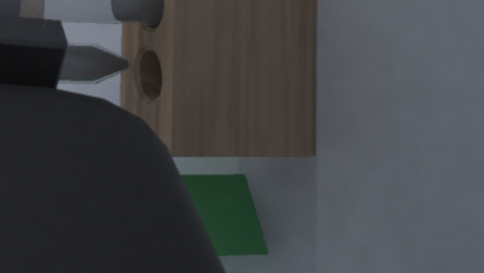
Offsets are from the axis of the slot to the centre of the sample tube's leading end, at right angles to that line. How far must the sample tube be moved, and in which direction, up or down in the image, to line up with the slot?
2.9 mm down

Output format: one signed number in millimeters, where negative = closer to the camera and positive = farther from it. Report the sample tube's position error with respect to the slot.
8.2
